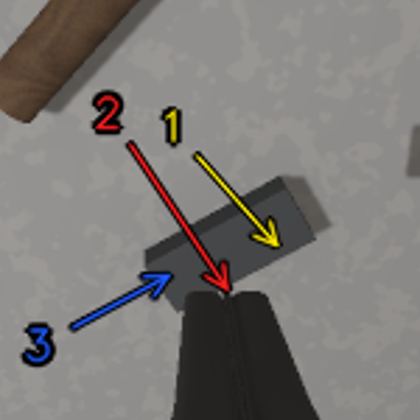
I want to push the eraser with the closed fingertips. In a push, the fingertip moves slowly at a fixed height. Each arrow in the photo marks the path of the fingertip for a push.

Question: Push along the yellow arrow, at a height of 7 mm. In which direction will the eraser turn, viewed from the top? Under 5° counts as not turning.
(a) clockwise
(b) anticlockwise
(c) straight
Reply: a
